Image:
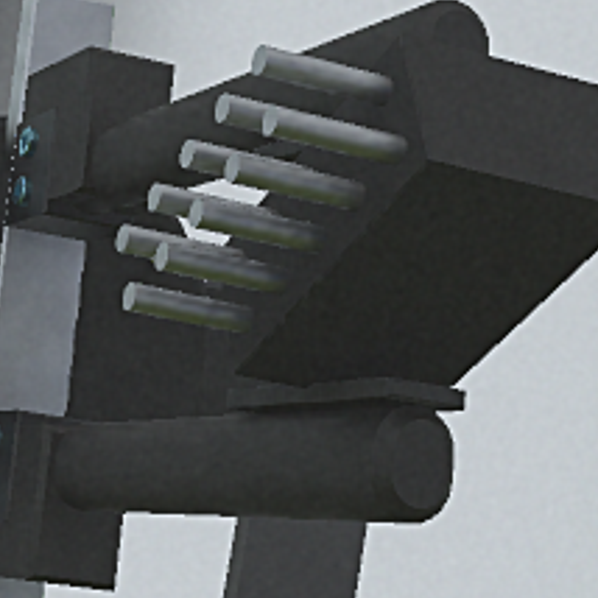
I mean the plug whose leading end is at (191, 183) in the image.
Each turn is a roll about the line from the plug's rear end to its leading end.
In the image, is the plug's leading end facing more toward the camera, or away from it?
Toward
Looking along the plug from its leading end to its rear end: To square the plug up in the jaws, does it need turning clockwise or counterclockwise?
Clockwise
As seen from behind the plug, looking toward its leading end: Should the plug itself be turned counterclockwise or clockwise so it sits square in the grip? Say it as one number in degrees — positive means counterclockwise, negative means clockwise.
+29
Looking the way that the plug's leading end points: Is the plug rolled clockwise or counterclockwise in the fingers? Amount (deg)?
29° clockwise
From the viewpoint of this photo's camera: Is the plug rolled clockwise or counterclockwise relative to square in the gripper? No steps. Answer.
Counterclockwise
